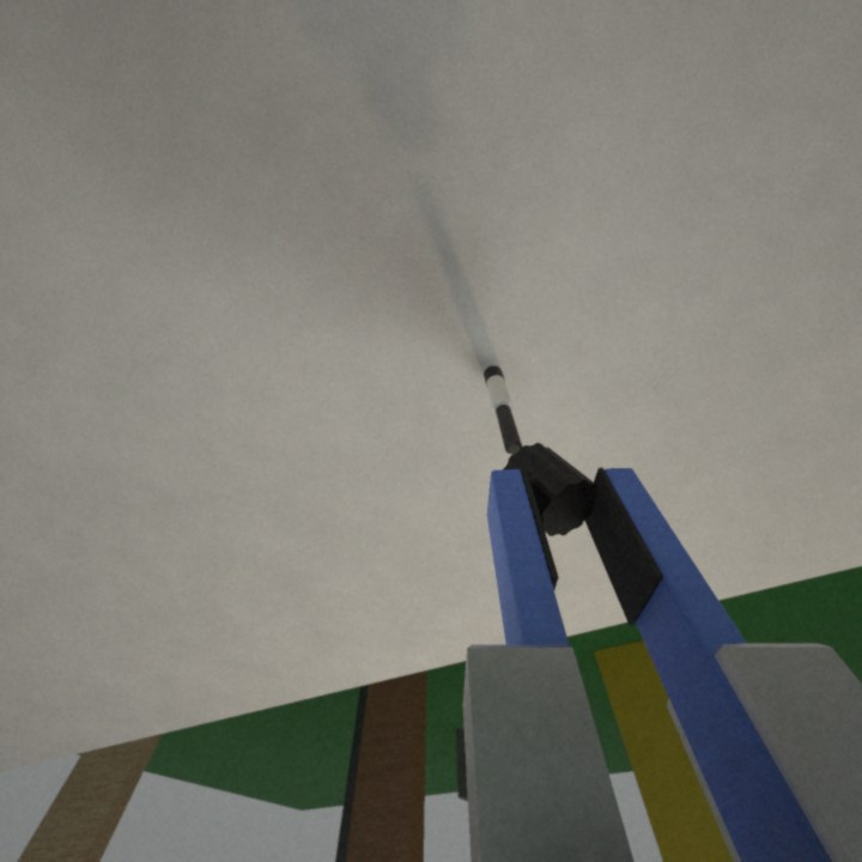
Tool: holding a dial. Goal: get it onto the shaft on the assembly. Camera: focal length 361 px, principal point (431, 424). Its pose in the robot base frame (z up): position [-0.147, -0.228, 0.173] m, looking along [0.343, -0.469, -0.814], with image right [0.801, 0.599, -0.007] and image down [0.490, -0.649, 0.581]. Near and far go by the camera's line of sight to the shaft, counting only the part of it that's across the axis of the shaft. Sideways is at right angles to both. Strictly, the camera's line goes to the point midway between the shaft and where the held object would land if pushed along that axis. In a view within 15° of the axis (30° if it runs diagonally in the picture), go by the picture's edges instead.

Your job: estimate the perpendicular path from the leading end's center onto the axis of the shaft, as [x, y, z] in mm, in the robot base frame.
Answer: [0.6, -3.5, 0.0]
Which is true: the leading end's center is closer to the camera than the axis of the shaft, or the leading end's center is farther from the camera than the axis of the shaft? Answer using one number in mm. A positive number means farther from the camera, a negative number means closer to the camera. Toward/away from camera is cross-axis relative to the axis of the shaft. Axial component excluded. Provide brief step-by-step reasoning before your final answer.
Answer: Leading end at (527, 469), shaft at (514, 449)
Gap along the axis ≈ 14.6 mm
Pushed straight on, it lands at (519, 443)
Its miss has a component of 4.8 px closer to the camera
Scale that way ≈ 1.97 px/mm
Offset = 4.8 / 1.97 = 2.4 mm
Answer: -2.4
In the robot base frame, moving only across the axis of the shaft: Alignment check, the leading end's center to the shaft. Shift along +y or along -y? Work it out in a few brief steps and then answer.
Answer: Move right ≈ -2.6 mm, along [0.55, 0.84, 0.00]
Move farther from the camera ≈ 2.4 mm, along [0.84, -0.55, 0.00]
y: -2.6 × 0.84 + 2.4 × -0.55 = -3.5 mm
Answer: -y
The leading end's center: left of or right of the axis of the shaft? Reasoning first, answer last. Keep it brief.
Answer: Leading end at (527, 469), shaft at (514, 449)
Gap along the axis ≈ 14.6 mm
Pushed straight on, it lands at (519, 443)
Its miss has a component of 6.8 px right
Scale that way ≈ 2.64 px/mm
Offset = 6.8 / 2.64 = 2.6 mm
Answer: Right
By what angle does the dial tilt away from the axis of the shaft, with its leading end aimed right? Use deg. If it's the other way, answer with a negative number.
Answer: -23
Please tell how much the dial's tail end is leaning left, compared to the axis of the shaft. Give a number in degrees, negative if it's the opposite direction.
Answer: -23
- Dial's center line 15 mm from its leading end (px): (554, 494)
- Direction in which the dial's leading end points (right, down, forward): [-0.36, -0.44, 0.82]
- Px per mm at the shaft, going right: 2.6
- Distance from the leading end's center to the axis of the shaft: 3.5 mm
